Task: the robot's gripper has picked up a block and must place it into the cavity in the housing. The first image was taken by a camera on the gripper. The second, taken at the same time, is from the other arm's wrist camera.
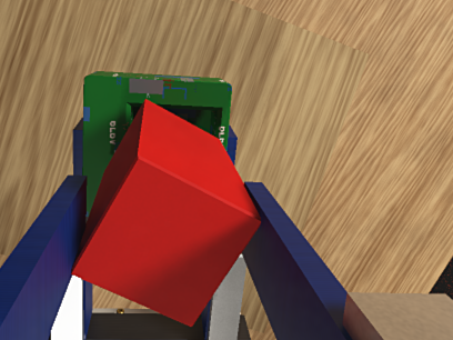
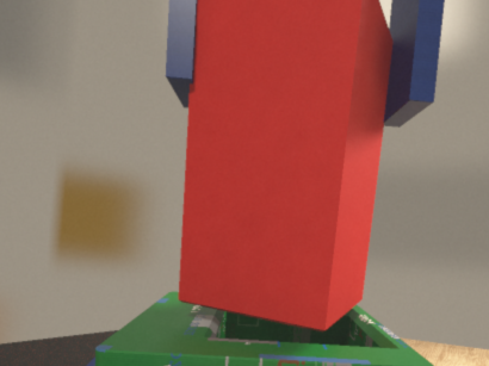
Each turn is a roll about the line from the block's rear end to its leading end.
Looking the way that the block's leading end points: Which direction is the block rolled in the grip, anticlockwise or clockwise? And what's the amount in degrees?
26.4° clockwise
